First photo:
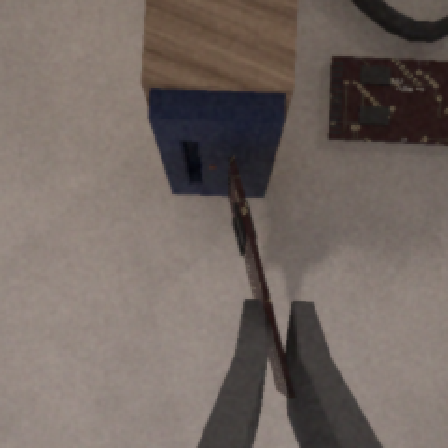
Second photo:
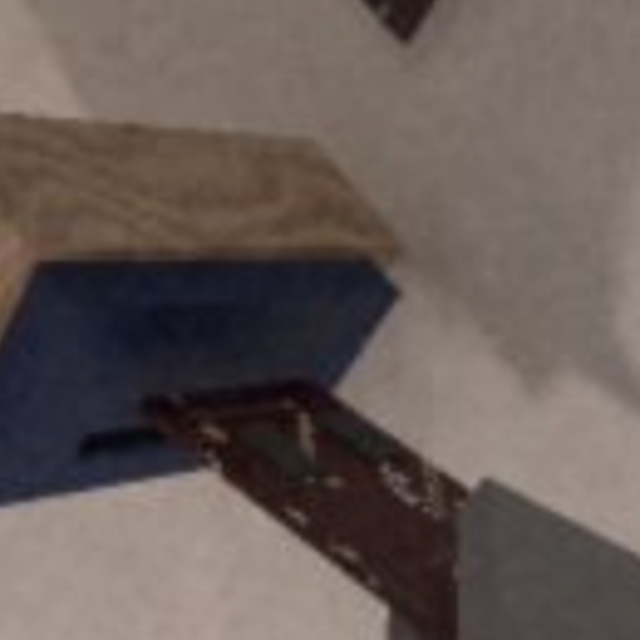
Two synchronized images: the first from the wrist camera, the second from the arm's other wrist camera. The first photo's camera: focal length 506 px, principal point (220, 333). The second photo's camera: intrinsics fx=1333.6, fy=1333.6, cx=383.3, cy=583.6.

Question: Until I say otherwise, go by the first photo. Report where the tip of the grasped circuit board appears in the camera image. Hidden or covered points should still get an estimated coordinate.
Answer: (230, 176)

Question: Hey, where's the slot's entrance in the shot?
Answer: (193, 165)

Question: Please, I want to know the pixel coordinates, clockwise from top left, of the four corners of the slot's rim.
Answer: (181, 142), (197, 142), (202, 184), (189, 184)

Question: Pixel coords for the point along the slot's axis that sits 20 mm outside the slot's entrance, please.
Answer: (189, 236)

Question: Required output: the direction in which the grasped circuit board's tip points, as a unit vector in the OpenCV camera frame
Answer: [-0.24, -0.97, 0.04]

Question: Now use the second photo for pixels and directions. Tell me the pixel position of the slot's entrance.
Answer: (180, 433)

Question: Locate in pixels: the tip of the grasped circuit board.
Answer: (225, 391)

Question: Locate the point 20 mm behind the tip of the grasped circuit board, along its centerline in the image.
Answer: (343, 477)

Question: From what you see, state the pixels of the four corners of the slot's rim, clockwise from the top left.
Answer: (89, 437), (272, 410), (258, 431), (76, 459)

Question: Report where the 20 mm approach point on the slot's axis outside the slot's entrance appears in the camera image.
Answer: (271, 552)

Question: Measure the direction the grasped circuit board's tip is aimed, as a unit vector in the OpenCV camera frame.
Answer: [-0.71, -0.55, 0.44]

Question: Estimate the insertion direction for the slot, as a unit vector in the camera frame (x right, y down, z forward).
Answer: [-0.59, -0.75, 0.29]

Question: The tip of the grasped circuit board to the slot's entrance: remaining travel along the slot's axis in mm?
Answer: 3 mm

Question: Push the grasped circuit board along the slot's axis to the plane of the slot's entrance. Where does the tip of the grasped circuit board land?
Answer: (211, 373)

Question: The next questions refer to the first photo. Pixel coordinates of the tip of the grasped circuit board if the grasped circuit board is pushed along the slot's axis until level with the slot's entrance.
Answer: (231, 165)

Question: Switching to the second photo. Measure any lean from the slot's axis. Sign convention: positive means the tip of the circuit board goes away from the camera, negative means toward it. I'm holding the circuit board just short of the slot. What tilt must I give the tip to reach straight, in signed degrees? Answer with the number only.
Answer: -11

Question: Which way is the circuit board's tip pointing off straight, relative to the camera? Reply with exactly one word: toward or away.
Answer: away

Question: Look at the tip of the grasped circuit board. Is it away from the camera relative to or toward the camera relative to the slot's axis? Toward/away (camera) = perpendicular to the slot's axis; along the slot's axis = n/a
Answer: toward

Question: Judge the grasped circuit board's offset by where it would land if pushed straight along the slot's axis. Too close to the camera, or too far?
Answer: Too close.

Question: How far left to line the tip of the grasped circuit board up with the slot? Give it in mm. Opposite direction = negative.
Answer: 7

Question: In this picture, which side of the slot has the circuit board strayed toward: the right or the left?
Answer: It has strayed toward the right.

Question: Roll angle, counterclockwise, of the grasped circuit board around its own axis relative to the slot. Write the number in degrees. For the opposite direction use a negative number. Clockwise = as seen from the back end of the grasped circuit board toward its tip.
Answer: 0

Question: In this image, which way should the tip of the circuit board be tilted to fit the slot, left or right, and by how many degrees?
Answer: Right, 12 degrees

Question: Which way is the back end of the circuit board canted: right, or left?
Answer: It's canted right.
